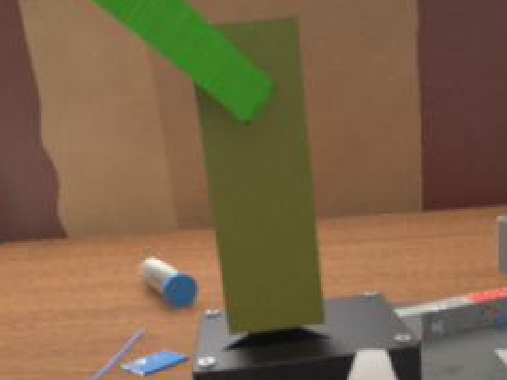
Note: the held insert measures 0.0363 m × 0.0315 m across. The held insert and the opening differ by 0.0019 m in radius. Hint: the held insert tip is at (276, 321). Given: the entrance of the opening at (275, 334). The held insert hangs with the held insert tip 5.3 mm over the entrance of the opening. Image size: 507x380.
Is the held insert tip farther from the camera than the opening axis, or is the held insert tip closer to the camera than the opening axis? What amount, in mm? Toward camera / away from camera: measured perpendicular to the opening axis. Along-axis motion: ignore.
Unclear from this view: probably between 5.0 mm closer and 6.0 mm farther. A closer look or another angle would help.
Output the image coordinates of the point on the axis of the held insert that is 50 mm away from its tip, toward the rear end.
(260, 190)
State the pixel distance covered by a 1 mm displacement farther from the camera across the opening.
0.8
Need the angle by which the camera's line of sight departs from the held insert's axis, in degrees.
73°
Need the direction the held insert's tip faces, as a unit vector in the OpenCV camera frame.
[0.10, 0.94, 0.34]
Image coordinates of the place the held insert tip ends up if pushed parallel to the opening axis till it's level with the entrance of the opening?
(277, 334)
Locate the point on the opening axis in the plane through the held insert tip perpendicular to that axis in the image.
(274, 321)
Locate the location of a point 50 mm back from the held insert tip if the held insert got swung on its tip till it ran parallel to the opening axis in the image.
(260, 190)
